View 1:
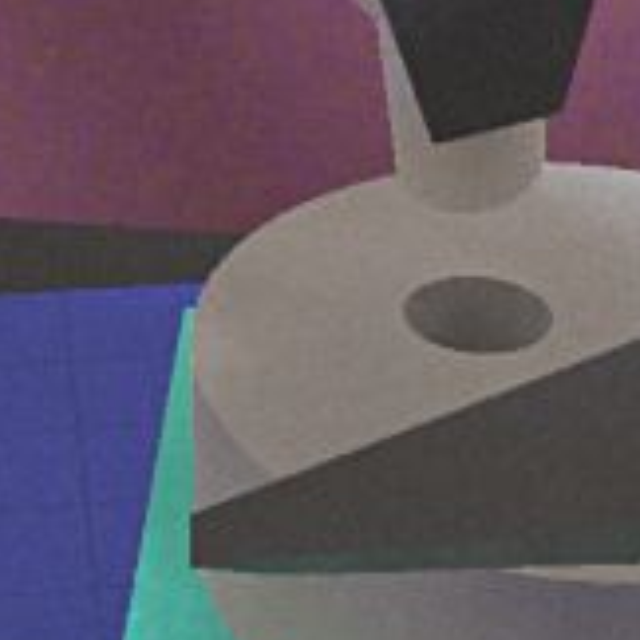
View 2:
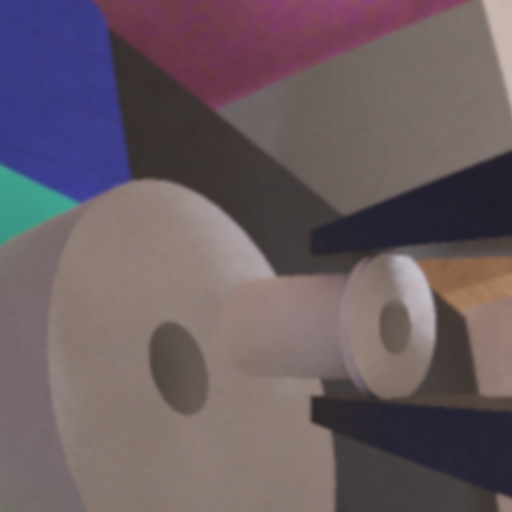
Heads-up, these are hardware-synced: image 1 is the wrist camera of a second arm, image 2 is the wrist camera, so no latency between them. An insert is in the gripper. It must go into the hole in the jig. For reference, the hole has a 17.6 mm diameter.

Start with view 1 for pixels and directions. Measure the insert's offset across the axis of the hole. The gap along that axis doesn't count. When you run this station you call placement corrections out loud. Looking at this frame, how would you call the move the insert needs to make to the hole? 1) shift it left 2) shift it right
2
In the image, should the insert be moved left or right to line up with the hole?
Right
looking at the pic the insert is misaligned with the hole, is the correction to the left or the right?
to the right
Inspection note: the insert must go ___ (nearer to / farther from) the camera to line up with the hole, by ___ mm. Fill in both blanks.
Nearer to, 1.7 mm
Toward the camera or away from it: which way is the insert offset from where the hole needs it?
Away
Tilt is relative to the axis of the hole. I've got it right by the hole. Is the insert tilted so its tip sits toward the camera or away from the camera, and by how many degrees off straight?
Tip away from the camera, 18.7°
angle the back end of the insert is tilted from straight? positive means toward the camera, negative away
+18.7°
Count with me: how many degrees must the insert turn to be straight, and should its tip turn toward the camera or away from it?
18.7 degrees, toward the camera.
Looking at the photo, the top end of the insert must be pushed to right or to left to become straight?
right
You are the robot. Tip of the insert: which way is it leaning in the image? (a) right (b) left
a
